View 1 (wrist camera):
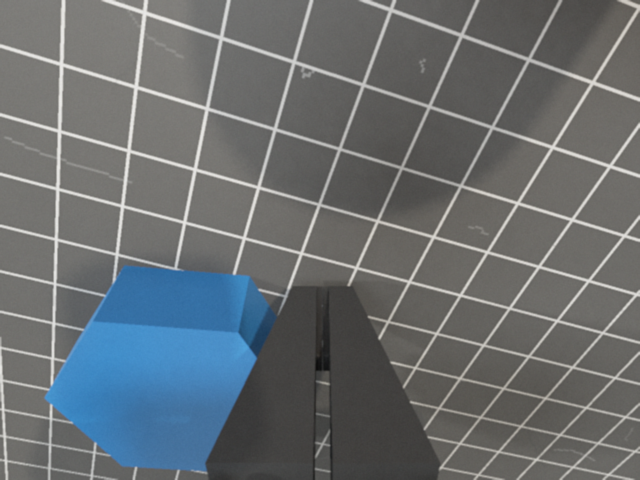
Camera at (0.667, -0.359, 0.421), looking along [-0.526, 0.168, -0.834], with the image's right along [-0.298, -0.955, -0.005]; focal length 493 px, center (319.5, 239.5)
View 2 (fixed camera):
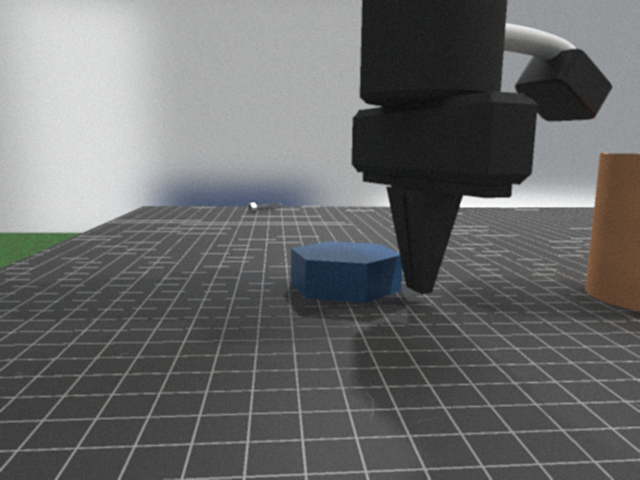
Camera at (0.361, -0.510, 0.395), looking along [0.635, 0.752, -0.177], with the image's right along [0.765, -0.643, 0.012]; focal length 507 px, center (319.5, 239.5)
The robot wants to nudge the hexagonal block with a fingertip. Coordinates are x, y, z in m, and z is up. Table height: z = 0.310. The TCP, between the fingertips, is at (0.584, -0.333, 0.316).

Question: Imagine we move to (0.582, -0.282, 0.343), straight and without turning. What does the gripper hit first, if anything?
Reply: The hexagonal block

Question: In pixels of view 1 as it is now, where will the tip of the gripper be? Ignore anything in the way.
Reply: (127, 418)
